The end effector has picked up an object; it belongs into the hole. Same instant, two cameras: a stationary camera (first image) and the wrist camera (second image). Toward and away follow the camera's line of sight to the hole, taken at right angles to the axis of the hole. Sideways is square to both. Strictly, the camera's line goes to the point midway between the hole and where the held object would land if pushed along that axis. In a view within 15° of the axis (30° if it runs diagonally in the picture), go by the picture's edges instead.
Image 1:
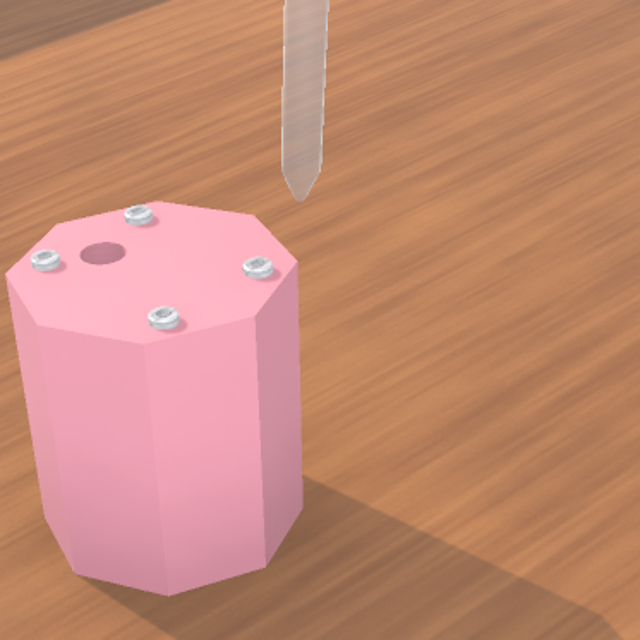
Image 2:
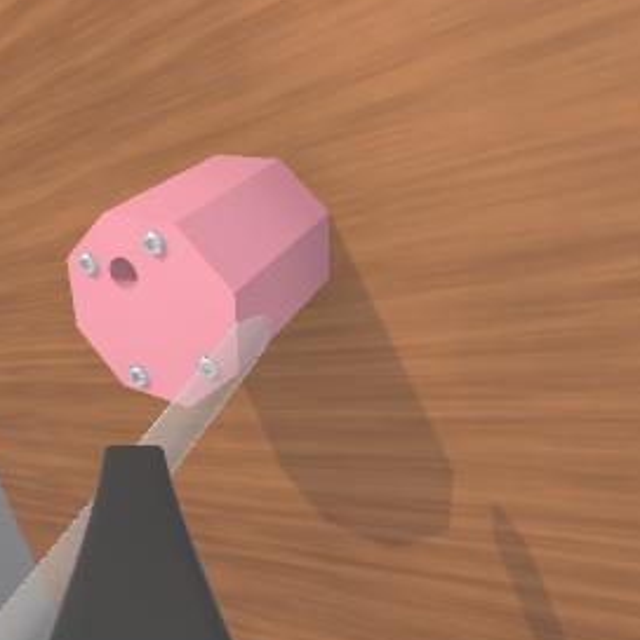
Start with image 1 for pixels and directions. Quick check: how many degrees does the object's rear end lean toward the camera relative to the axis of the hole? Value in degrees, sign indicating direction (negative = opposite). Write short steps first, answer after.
If it were straight, the object would be seen about 64° from end-on
It's seen about 54° from end-on
Its rear end leans 64 - 54 = 10° toward the camera, so its tip points away from the camera
Answer: 10
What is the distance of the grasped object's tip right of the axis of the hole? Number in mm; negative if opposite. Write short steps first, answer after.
Tip at x=299, y=198, hole at x=103, y=253
Gap along the axis ≈ 3.0 mm
Pushed straight in, it lands at x=300, y=211
Its miss has a component of 199.5 px right
Scale that way ≈ 4.76 px/mm
Offset = 199.5 / 4.76 = 41.9 mm
Answer: 41.9
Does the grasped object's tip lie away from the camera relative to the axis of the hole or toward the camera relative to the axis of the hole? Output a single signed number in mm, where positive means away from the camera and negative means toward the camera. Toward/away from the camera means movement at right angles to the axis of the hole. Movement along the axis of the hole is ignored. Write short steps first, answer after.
Image 1: tip at x=299, y=198, hole at x=103, y=253
Image 2: tip at x=265, y=317, hole at x=123, y=273
Let g be the gap along the axis, d the offset away from image 1's camera, and s the offset to the right in image 1
s ≈ 41.9 mm
In image 1 it looks 7.1 mm out along the axis: 0.89 g + 0.46 d - 0.03 s = 7.1
In image 2 it looks -22.2 mm out along the axis: 0.71 g - 0.57 d - 0.41 s = -22.2
Solving: g = 2.9 mm, d = 12.5 mm
Answer: 12.5
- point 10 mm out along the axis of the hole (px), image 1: x=97, y=208
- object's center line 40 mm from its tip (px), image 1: x=305, y=23
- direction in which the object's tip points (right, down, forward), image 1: [0.01, 0.62, 0.78]
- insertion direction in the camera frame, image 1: [0.06, 0.75, 0.66]
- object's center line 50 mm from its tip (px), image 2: x=142, y=474
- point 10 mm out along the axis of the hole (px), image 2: x=100, y=288
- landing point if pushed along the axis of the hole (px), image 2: x=270, y=312
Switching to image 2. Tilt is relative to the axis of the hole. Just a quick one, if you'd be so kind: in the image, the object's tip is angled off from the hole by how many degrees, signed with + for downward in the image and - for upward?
-7°
